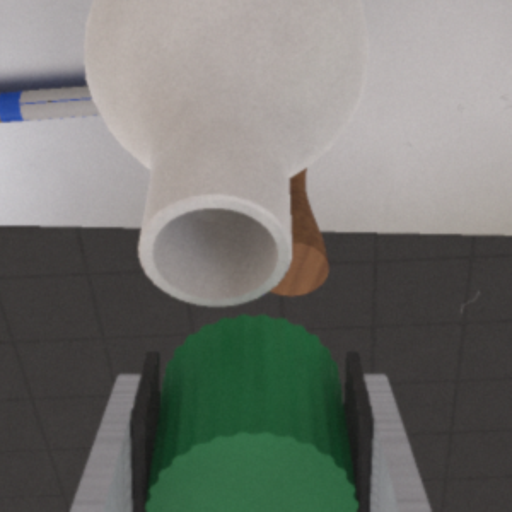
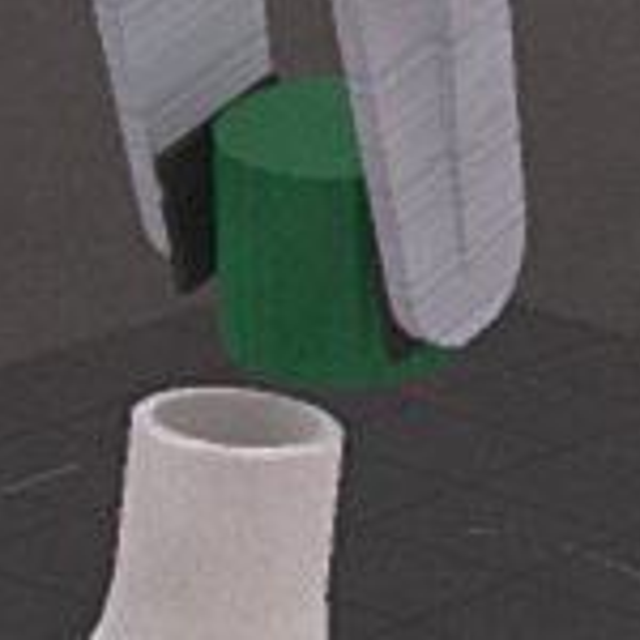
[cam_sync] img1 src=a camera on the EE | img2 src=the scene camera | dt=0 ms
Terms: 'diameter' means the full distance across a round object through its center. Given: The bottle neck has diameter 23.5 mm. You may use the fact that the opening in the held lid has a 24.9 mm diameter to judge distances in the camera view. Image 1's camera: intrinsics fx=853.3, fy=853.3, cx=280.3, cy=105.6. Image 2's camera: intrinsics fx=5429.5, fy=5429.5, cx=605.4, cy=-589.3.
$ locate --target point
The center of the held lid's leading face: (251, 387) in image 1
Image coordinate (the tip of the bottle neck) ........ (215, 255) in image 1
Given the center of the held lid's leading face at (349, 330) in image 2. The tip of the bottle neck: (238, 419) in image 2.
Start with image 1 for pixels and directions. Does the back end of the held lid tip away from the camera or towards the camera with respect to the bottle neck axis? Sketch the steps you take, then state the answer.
If it were straight, the held lid would be seen about 53° from end-on
It's seen about 41° from end-on
Its back end leans 53 - 41 = 12° towards the camera, so its leading end points away from the camera
Answer: Towards
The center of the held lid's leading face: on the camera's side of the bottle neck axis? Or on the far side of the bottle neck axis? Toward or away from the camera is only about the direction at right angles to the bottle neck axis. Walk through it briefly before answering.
Image 1: leading end at (251, 387), bottle neck at (215, 255)
Image 2: leading end at (349, 330), bottle neck at (238, 419)
Let g be the gap along the axis, d the offset away from image 1's camera, and s the offset to the right in image 1
s ≈ 6.5 mm
In image 1 it looks 21.3 mm out along the axis: 0.7 g + 0.71 d - 0.02 s = 21.3
In image 2 it looks 11.3 mm out along the axis: 0.95 g + 0.23 d + 0.19 s = 11.3
Solving: g = 4.3 mm, d = 25.9 mm
Answer: Far side
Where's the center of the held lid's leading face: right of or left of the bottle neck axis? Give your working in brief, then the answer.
Leading end at (251, 387), bottle neck at (215, 255)
Gap along the axis ≈ 4.3 mm
Pushed straight on, it lands at (252, 366)
Its miss has a component of 40.1 px right
Scale that way ≈ 6.19 px/mm
Offset = 40.1 / 6.19 = 6.5 mm
Answer: Right
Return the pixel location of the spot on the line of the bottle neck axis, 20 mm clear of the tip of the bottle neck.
(208, 361)
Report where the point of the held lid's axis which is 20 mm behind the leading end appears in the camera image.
(252, 482)
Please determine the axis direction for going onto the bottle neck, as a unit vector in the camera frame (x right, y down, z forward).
[-0.02, -0.56, 0.82]
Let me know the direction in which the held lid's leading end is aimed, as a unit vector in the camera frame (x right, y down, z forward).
[-0.03, -0.38, 0.92]
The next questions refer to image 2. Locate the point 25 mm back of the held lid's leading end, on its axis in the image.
(342, 130)
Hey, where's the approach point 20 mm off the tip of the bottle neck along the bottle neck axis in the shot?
(257, 245)
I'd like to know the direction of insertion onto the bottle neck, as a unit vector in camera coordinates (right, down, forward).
[-0.11, 0.99, 0.11]
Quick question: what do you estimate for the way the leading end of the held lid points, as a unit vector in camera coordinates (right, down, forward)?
[0.02, 0.96, 0.27]
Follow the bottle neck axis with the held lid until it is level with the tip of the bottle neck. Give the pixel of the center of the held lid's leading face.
(345, 366)
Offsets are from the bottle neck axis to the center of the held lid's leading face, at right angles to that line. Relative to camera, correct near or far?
Near
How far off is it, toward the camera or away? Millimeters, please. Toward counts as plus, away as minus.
-24.2 mm
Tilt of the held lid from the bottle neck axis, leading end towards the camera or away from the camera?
Away
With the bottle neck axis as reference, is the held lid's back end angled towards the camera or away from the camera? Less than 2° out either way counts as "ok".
Towards
